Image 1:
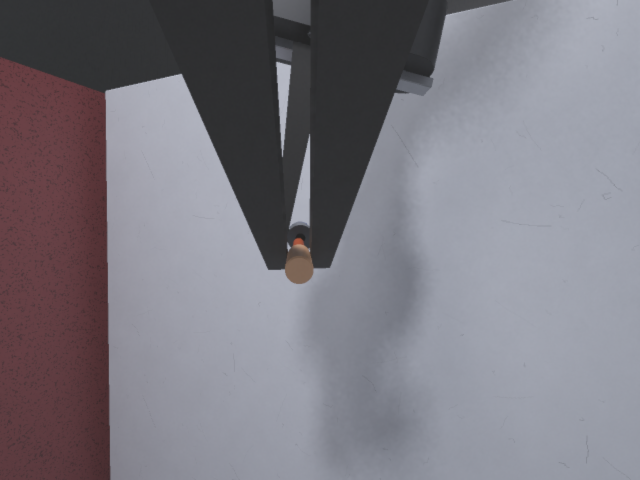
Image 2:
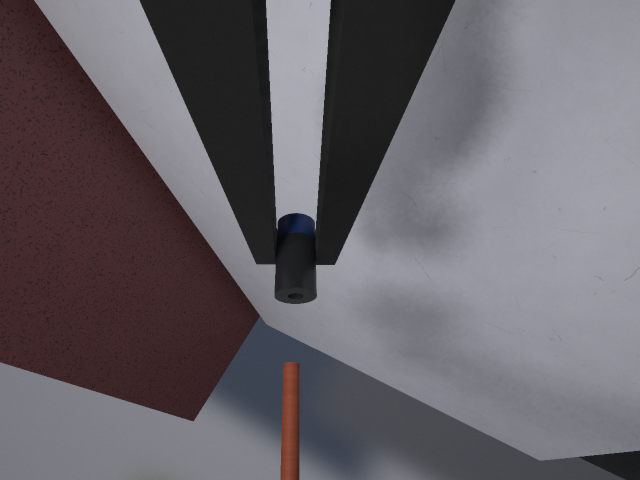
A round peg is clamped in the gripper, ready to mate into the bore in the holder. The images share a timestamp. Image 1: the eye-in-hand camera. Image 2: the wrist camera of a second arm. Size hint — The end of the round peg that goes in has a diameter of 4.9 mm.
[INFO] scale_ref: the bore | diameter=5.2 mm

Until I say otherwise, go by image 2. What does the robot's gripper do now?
Move the round peg 1.1 mm to the right. Then slide it straight in.
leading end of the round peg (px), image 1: [298, 243]
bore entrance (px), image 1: [300, 238]
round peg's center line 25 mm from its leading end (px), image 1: [298, 251]
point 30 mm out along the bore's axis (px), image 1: [301, 245]
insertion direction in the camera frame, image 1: [-0.07, -0.12, 0.99]
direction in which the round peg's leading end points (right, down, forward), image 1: [-0.07, -0.12, 0.99]
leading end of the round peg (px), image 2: [291, 363]
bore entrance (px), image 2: [295, 296]
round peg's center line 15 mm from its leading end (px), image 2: [290, 419]
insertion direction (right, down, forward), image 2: [-0.03, -0.85, 0.52]
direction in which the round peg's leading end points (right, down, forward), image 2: [-0.03, -0.85, 0.52]
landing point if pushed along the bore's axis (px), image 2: [292, 296]
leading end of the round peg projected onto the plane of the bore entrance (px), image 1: [298, 238]
